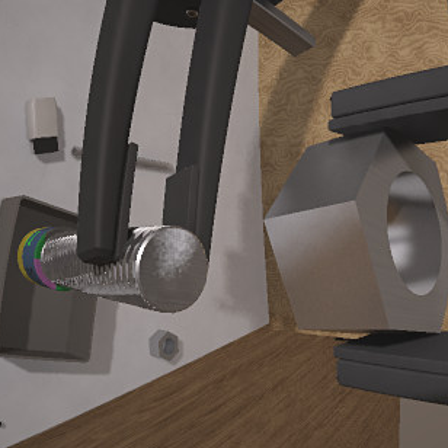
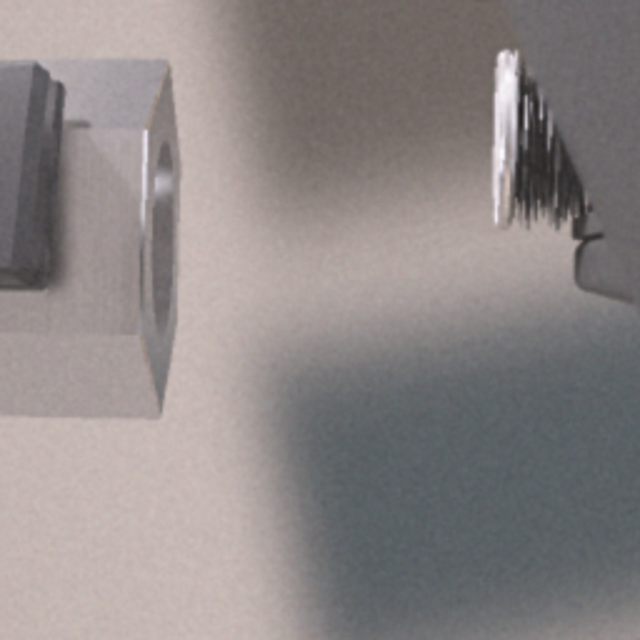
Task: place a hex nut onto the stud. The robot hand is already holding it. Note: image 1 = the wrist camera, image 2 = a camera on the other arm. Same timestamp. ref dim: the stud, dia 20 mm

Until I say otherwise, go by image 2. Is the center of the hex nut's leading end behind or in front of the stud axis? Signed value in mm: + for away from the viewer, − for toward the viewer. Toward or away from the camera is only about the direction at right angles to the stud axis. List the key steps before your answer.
Image 2: leading end at x=163, y=238, stud at x=497, y=141
Image 1: leading end at x=334, y=244, stud at x=174, y=269
Let g be the gap along the axis, d the offset away from image 2's camera, and s the offset downward in image 2
s ≈ 10.3 mm
In image 2 it looks 33.8 mm out along the axis: 1.0 g + 0.03 d = 33.8
In image 1 it looks -6.7 mm across the axis (down is positive): 0.98 d + 0.18 s = -6.7
Solving: g = 34.1 mm, d = -8.7 mm
Final answer: -8.7
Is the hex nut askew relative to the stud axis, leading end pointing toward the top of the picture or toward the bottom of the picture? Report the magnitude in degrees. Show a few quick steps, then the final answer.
Leading end at x=163, y=238
10 mm back along its center line: x=68, y=237
If it were straight, that would be at x=70, y=238
The difference has a component of 1.9 px toward the top of the picture
At about 9.73 px/mm, that's 1.9 / 9.73 = 0.2 mm
Its rear end leans asin(0.2 / 10) = 1° that way, so its leading end points toward the bottom of the picture
Final answer: down, 1°
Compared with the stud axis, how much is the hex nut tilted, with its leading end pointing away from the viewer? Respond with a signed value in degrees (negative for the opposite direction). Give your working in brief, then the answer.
If it were straight, the hex nut would be seen about 103° from end-on
It's seen about 96° from end-on
Its rear end leans 103 - 96 = 7° toward the viewer, so its leading end points away from the viewer
Final answer: 7
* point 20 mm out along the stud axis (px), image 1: x=232, y=274
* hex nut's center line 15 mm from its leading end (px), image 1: x=406, y=234
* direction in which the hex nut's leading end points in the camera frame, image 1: [-0.80, 0.12, 0.58]
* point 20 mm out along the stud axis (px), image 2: x=310, y=139
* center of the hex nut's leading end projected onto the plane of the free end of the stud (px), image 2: x=498, y=240
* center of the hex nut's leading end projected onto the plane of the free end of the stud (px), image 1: x=218, y=244
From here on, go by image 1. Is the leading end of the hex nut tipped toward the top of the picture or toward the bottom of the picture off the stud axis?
down
